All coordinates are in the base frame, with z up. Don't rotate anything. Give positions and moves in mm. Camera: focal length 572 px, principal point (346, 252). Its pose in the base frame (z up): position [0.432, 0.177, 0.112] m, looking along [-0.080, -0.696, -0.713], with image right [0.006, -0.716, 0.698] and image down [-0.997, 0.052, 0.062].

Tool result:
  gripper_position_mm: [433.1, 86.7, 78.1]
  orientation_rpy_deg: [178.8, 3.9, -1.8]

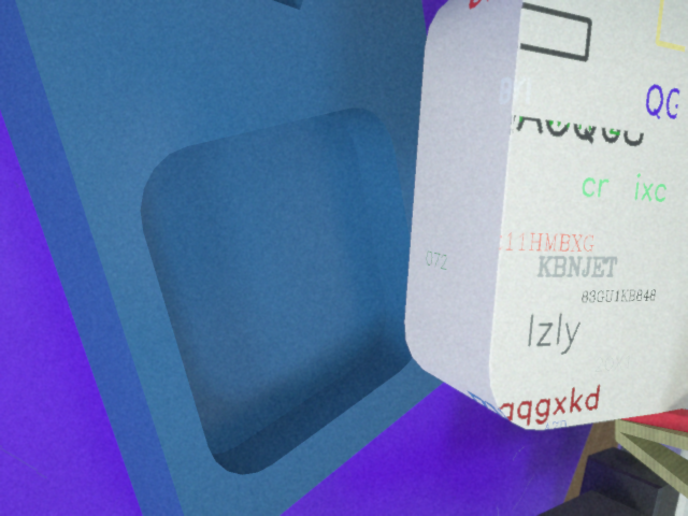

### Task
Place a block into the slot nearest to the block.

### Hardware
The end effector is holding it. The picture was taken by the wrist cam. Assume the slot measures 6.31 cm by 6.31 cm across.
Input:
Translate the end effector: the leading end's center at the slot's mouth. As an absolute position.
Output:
[416.6, 103.6, 33.1]
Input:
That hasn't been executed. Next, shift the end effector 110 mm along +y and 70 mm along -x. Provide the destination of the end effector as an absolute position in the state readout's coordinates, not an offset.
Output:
[363.1, 196.7, 78.1]
